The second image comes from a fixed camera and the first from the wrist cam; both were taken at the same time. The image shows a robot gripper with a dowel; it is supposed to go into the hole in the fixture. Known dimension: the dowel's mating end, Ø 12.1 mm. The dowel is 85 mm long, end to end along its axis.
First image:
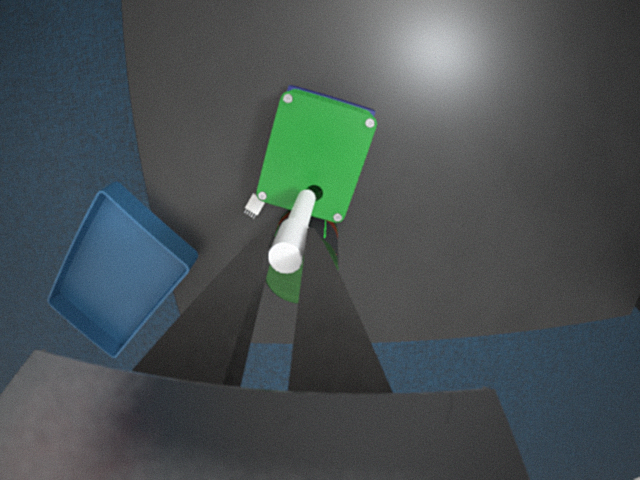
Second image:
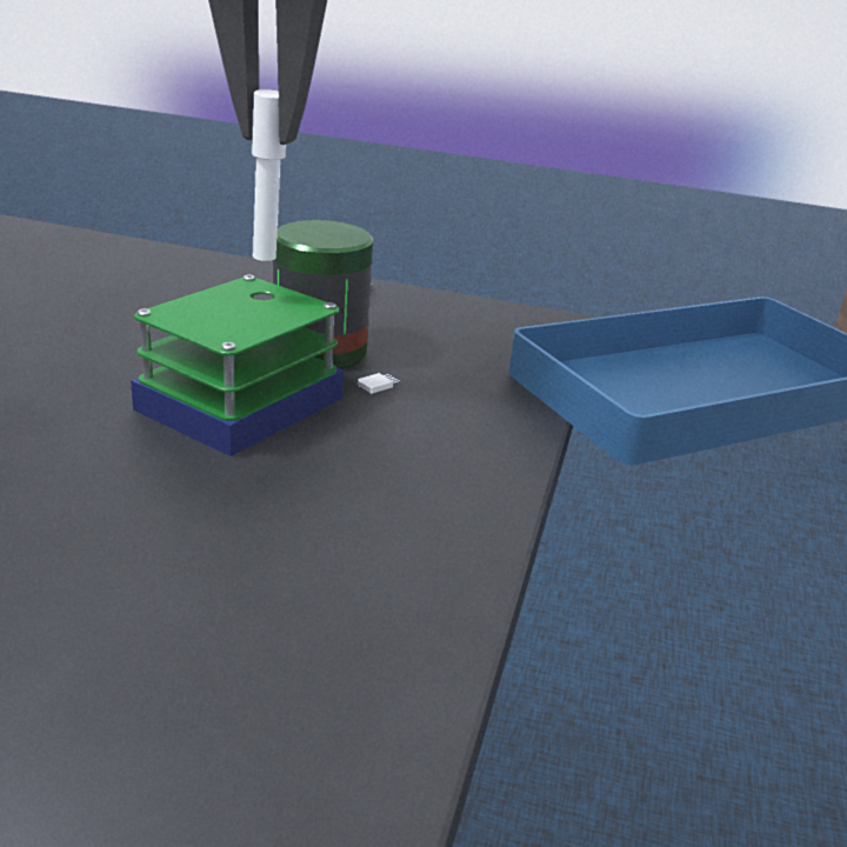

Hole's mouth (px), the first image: (314, 193)
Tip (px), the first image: (306, 198)
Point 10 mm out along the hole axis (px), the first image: (313, 197)
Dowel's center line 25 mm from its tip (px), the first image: (301, 211)
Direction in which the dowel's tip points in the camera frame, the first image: [0.09, -0.45, 0.89]
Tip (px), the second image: (264, 256)
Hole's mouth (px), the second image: (262, 295)
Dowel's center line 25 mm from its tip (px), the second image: (266, 211)
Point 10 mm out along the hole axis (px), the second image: (262, 278)
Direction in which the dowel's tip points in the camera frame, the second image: [-0.12, 0.87, 0.48]
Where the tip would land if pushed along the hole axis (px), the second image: (264, 299)
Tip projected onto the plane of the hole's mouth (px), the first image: (309, 186)
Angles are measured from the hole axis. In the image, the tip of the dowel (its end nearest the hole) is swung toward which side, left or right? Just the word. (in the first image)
right
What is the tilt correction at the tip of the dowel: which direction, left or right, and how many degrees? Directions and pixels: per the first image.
Left, 3°
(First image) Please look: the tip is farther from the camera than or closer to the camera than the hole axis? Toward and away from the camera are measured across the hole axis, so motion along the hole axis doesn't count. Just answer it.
Closer
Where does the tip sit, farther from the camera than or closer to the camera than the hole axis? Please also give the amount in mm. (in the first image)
4.4 mm closer
